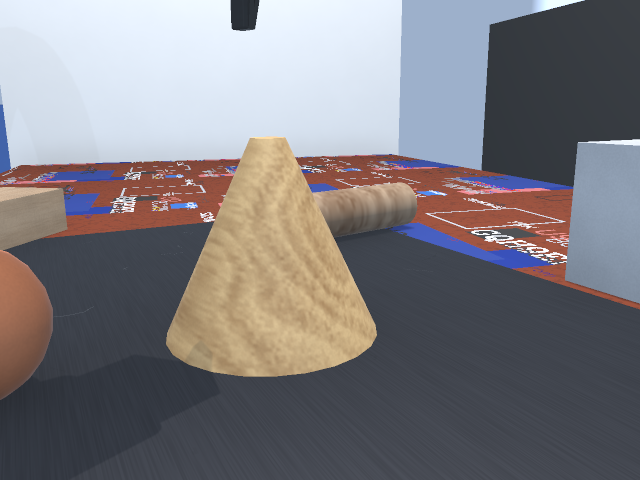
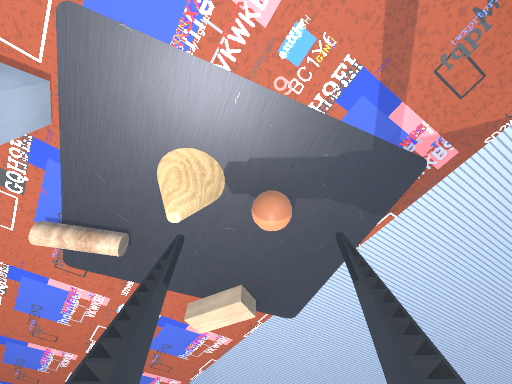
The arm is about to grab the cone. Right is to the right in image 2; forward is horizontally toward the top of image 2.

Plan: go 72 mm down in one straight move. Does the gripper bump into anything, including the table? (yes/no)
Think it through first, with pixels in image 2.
Path of the gripper's tip: (259, 235) to (258, 182)
Height above the table: 91 mm to 19 mm
After 48 mm, a finger hits the cone at (194, 200).
Answer: yes
